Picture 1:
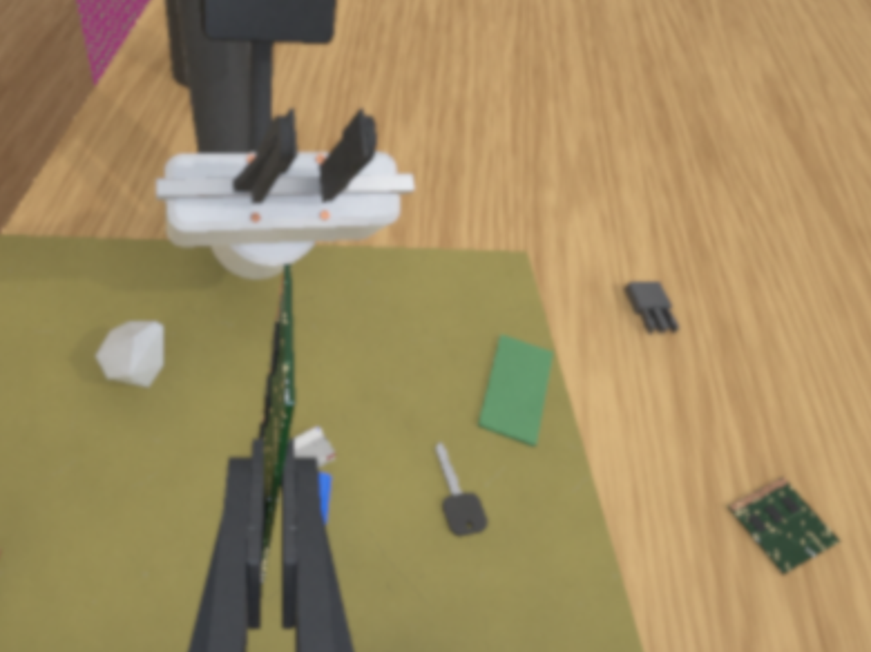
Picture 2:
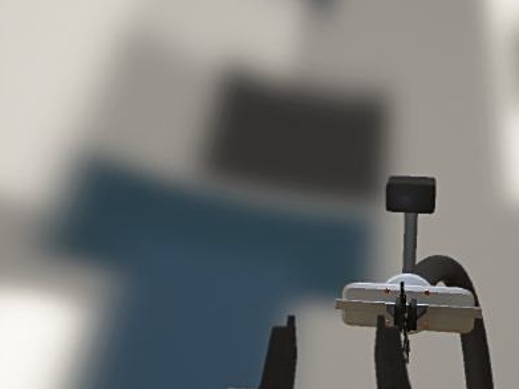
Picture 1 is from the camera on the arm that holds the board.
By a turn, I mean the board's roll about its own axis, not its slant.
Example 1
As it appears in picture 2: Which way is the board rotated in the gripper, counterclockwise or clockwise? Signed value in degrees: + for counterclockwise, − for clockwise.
6

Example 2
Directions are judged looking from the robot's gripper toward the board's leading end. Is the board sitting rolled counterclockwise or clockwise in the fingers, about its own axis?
Clockwise

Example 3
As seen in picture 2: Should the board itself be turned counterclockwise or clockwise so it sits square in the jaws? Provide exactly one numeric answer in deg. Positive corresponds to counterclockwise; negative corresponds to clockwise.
-6
